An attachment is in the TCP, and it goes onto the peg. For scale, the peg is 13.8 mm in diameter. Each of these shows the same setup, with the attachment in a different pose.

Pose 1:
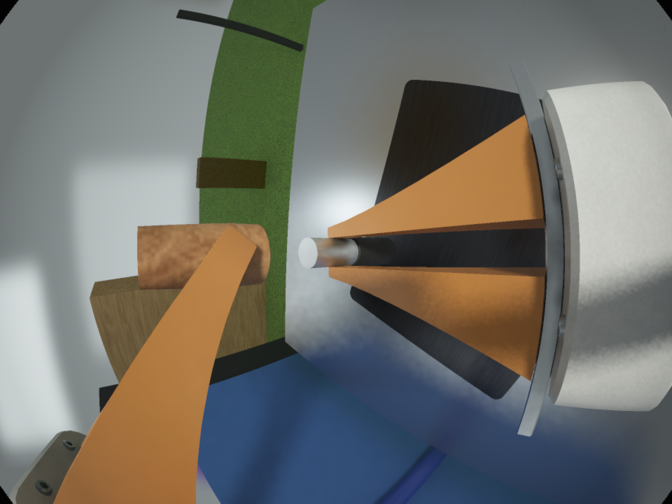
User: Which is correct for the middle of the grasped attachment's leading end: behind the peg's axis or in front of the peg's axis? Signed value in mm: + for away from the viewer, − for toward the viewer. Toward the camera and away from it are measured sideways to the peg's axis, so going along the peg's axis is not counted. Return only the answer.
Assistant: 0.0

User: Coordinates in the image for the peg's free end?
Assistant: (307, 253)

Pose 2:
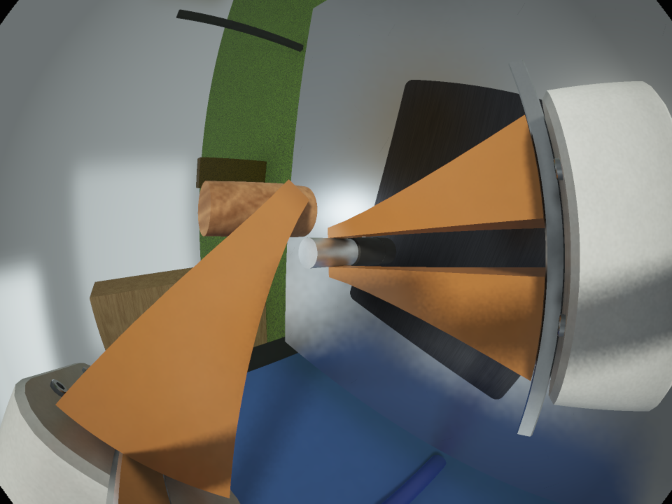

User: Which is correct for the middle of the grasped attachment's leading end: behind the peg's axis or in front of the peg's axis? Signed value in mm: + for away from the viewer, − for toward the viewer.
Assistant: 4.9

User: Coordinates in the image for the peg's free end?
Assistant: (307, 253)

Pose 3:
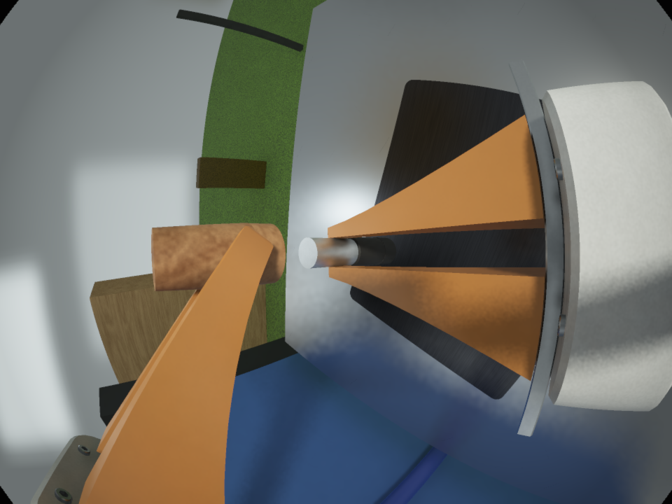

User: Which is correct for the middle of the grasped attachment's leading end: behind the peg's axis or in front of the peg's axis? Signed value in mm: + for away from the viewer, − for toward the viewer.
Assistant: -2.0

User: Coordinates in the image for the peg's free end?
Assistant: (307, 253)

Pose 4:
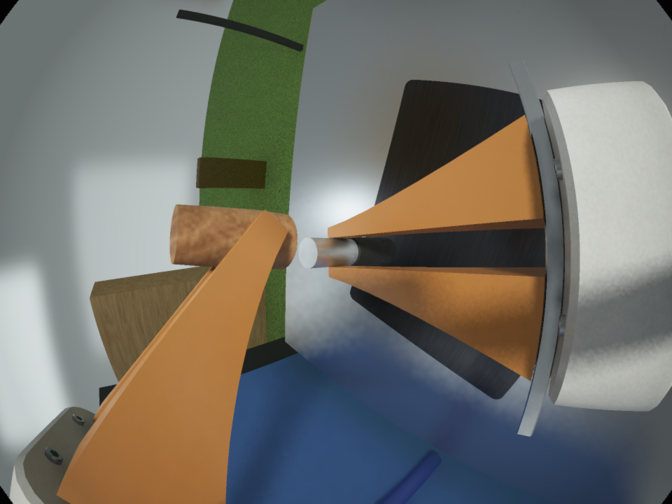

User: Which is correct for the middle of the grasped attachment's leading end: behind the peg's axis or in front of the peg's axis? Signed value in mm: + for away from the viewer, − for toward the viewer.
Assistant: 1.5

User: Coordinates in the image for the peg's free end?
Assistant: (307, 253)

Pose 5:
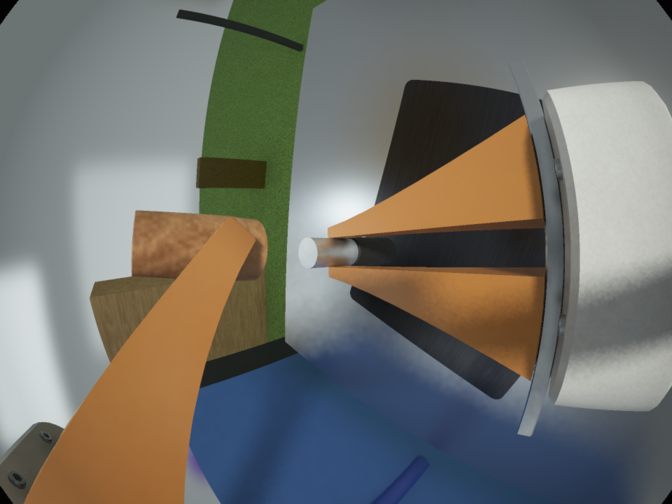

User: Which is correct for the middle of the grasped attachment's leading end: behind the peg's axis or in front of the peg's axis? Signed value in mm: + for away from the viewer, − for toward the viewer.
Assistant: -0.3

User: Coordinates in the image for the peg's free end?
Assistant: (307, 253)

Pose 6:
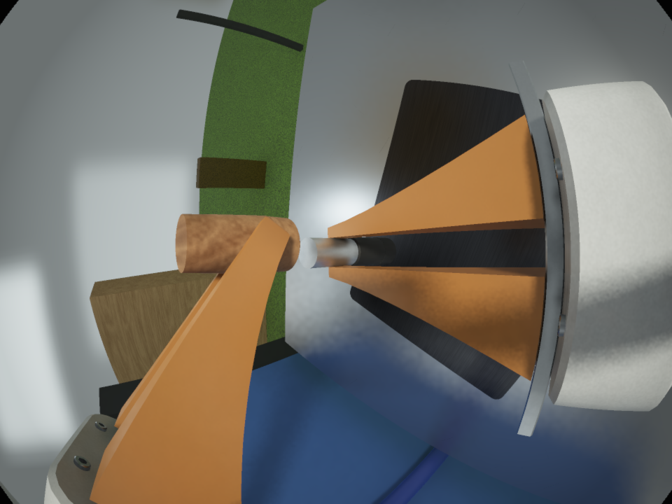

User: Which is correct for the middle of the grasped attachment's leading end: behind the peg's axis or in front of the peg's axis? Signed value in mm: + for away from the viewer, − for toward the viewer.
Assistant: 4.3

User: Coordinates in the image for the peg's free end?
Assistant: (307, 253)

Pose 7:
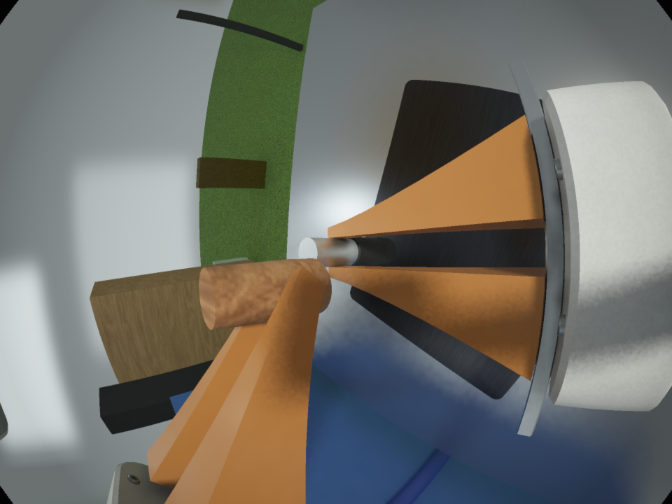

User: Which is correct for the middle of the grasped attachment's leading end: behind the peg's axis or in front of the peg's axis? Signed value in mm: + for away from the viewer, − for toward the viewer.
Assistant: -6.3

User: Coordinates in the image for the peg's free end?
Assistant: (307, 253)

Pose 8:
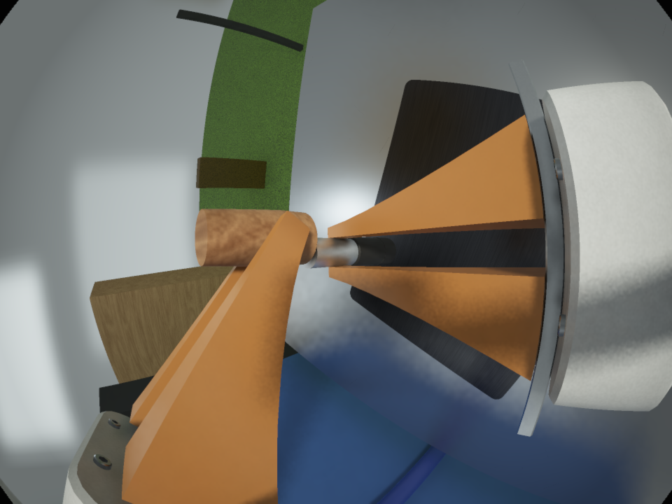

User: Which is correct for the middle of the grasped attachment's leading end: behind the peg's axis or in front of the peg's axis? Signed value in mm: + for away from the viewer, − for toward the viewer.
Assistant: 1.9

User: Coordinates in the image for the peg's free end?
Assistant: (307, 253)
